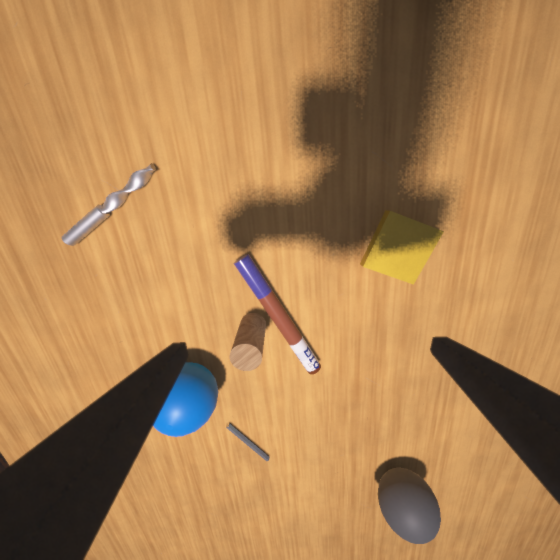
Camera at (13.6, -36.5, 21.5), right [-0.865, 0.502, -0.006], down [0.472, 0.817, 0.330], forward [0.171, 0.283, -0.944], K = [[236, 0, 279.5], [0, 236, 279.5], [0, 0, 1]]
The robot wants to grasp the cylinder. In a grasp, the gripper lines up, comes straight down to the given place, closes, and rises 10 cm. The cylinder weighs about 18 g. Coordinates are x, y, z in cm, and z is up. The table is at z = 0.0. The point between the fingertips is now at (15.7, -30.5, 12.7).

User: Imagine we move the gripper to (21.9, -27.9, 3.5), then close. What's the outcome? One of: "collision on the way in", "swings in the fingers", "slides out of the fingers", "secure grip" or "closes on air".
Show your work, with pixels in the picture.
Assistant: Open fingertips: (188, 337) and (309, 335)
Their height above the table: 3.5 cm
Way in: clear.
The fingers overlap it by 1.9 cm from their tips.
Width at the pads: 2.5 cm
Once gripped, the pads press on it about 10° from head-on.
Weight: about 18 g
Center of mass: (249, 339), 0.8 cm horizontally from the middle of where it's gripped
The pads can hold that.
Answer: secure grip

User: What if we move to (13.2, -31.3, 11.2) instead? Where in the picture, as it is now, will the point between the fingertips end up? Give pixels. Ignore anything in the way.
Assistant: (344, 293)

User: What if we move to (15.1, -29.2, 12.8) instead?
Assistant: (334, 364)
